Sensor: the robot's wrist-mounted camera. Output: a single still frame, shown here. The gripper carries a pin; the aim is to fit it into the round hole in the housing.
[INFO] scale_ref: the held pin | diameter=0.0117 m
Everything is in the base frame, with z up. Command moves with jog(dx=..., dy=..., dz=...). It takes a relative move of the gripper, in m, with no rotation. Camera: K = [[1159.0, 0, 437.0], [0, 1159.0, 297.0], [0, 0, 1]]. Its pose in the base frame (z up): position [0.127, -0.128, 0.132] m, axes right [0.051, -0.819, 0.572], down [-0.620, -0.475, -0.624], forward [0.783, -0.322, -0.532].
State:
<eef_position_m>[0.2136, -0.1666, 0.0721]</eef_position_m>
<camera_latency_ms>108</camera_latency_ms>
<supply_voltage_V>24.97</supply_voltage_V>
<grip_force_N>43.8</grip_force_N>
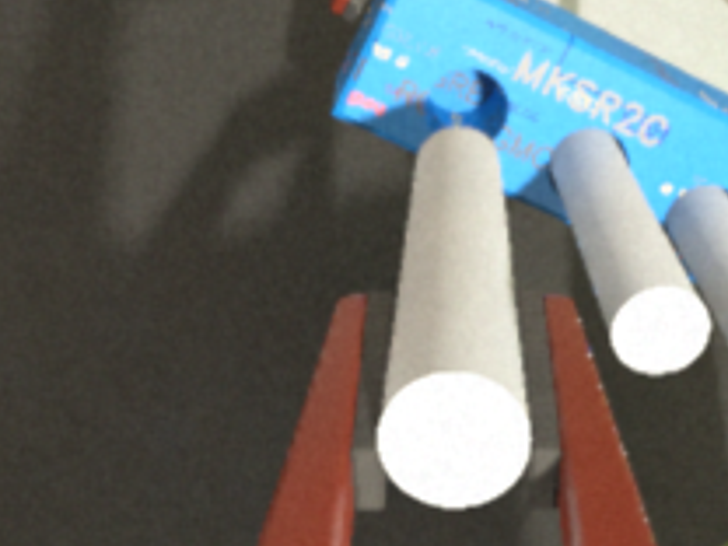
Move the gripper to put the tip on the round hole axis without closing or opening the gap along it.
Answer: jog(dx=0.0002, dy=-0.0027, dz=0.0013)
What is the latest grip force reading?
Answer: 43.8 N
